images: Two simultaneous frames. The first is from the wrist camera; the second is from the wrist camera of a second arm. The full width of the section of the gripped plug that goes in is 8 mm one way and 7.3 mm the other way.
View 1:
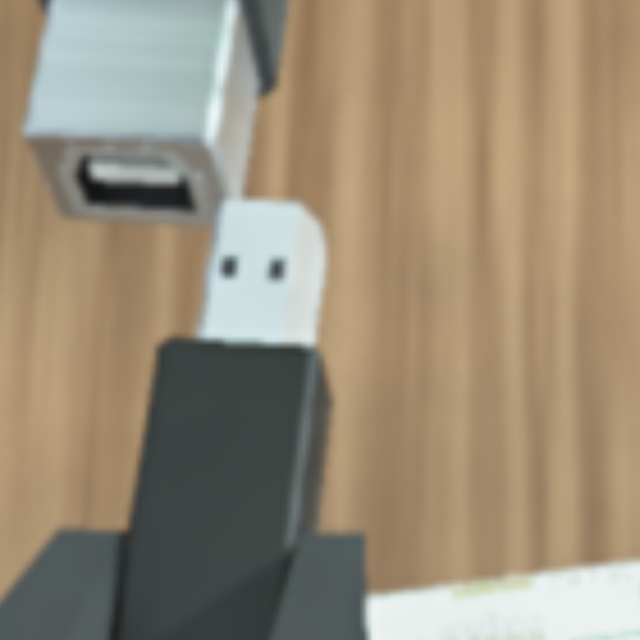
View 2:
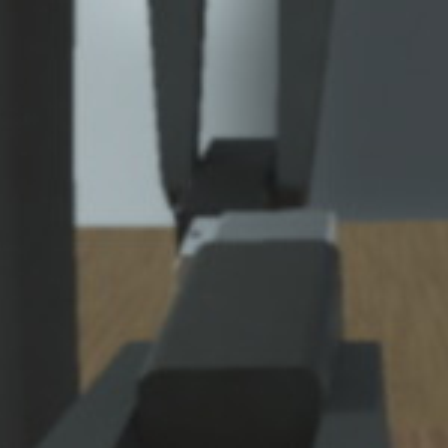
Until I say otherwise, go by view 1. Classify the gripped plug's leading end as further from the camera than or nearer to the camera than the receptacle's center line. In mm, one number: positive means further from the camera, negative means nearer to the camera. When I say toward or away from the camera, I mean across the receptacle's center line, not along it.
1

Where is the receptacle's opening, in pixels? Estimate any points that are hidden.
(133, 183)

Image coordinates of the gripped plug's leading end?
(268, 223)

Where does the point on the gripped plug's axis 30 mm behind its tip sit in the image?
(215, 605)

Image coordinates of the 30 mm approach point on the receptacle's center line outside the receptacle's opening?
(65, 565)

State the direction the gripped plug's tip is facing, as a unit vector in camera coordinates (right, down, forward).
[0.06, -0.90, 0.44]

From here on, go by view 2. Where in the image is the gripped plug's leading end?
(204, 277)

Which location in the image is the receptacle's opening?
(281, 260)

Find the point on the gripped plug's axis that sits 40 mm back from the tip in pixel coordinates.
(245, 173)

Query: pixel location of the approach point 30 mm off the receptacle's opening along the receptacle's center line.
(302, 180)

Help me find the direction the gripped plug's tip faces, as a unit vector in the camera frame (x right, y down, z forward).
[0.04, 0.33, -0.94]

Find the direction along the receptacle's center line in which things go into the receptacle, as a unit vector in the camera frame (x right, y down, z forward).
[0.04, 0.33, -0.94]

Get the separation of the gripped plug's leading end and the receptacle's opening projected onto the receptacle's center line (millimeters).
1 mm

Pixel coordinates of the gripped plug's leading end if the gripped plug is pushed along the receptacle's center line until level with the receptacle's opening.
(203, 281)

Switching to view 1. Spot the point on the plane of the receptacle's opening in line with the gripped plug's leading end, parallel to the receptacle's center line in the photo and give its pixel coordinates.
(270, 209)

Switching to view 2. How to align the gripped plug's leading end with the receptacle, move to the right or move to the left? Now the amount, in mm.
right, 8 mm
